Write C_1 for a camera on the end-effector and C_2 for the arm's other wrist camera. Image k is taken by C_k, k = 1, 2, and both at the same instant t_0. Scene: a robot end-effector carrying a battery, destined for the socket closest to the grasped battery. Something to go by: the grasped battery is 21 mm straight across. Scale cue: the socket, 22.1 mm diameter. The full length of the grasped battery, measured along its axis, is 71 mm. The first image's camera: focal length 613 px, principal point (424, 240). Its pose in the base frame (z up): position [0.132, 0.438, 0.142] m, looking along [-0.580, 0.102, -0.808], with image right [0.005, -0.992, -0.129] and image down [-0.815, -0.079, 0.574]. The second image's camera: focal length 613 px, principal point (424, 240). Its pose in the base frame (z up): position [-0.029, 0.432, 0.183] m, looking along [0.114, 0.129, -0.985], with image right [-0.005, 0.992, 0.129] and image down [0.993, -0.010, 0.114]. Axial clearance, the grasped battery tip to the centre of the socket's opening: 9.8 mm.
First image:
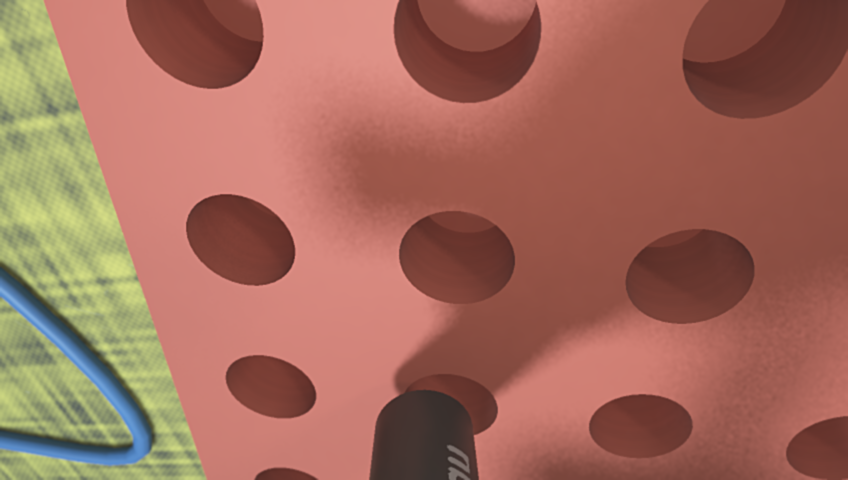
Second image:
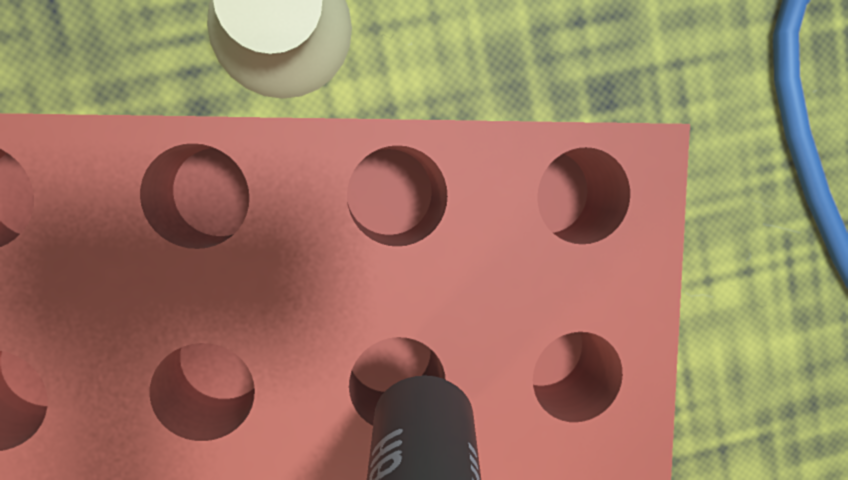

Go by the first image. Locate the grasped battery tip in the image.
(424, 430)
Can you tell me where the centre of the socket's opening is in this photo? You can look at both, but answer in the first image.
(449, 407)
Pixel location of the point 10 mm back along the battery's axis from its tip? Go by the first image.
(424, 462)
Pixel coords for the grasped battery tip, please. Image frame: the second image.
(423, 416)
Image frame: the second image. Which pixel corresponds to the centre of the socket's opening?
(397, 384)
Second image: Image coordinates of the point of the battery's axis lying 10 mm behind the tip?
(423, 448)
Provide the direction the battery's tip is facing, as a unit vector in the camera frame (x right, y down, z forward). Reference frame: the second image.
[0.00, -0.36, 0.93]
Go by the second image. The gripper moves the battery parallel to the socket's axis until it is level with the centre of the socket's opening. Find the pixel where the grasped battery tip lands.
(418, 399)
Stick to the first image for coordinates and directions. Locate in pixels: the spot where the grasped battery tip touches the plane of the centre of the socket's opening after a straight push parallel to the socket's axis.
(429, 394)
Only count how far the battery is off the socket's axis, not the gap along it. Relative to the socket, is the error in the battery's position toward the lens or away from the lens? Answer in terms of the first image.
Toward the lens
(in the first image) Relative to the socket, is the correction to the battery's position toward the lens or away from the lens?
Away from the lens
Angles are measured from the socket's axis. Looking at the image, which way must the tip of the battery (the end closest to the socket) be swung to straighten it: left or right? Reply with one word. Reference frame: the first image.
right
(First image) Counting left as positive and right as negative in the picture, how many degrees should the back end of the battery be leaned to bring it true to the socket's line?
6°
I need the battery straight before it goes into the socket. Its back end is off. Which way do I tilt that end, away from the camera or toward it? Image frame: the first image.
Away from the camera.
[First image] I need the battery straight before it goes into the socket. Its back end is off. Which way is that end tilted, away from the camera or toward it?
Toward the camera.
